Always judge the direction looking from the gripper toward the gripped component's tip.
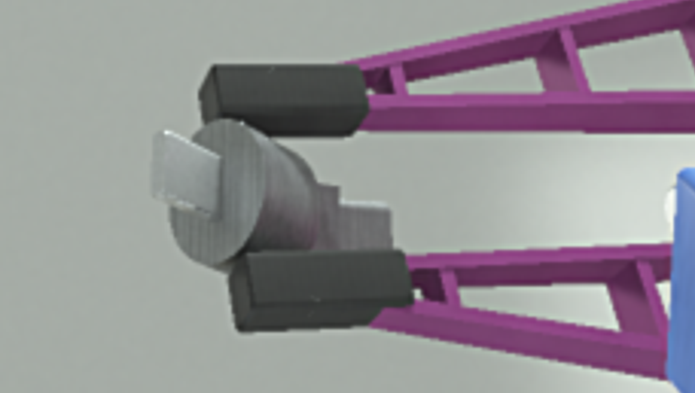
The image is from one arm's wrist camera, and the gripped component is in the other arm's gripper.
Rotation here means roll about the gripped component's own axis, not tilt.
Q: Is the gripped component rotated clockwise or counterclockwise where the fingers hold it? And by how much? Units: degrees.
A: 11 deg counterclockwise
